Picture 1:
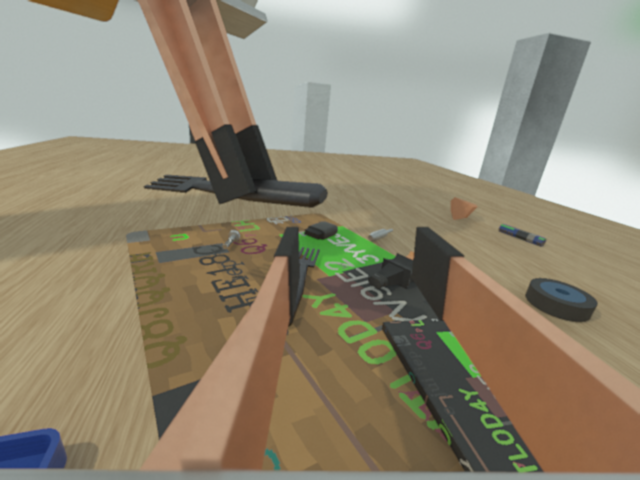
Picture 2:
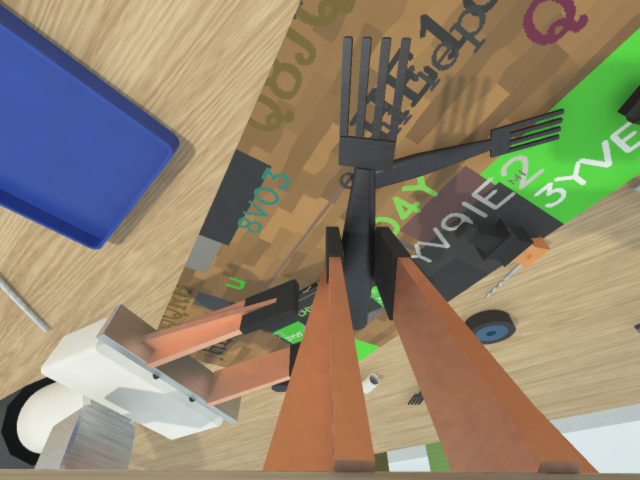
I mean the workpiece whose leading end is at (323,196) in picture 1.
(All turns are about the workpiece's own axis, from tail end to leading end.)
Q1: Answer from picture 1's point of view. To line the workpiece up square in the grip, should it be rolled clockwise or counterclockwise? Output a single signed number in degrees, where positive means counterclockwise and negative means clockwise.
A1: -16.3
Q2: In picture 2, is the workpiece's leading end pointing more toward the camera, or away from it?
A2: away
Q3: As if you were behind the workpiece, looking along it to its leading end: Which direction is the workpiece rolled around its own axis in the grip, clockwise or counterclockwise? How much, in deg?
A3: clockwise, 16.3 degrees
